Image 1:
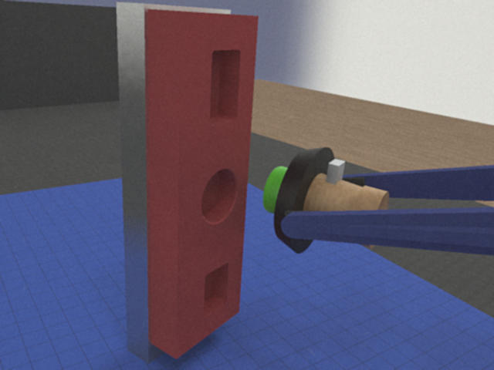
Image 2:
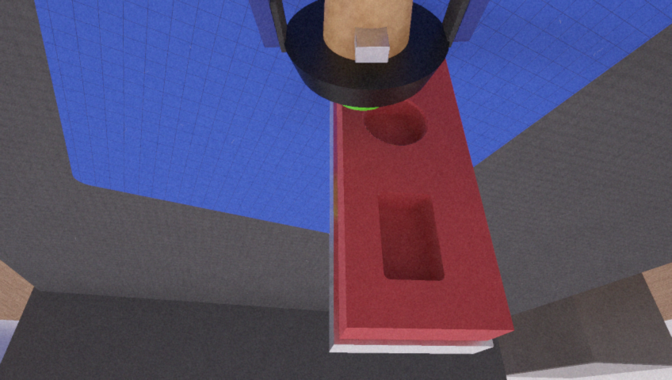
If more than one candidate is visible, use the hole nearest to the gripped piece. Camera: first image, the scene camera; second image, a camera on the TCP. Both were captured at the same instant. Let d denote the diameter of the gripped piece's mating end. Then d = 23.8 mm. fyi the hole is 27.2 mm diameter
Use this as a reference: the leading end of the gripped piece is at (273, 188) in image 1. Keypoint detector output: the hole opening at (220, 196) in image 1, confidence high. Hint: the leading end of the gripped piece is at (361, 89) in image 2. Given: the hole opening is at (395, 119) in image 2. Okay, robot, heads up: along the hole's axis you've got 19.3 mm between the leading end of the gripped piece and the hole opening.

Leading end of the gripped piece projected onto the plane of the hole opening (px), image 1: (242, 179)
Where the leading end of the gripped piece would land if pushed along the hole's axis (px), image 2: (354, 124)
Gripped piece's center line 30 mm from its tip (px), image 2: (367, 10)
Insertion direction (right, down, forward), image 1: [-0.81, -0.25, 0.54]
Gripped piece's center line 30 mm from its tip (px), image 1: (330, 205)
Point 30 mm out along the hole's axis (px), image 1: (271, 213)
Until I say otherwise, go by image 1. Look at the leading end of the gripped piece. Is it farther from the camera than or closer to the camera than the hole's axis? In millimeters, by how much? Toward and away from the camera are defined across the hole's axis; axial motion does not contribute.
Farther, 14 mm
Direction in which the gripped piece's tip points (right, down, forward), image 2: [0.00, 0.56, 0.83]
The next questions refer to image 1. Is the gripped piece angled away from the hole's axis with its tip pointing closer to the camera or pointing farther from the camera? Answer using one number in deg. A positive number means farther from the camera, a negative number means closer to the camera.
-7
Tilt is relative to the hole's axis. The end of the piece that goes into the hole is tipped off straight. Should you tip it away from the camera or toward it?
away
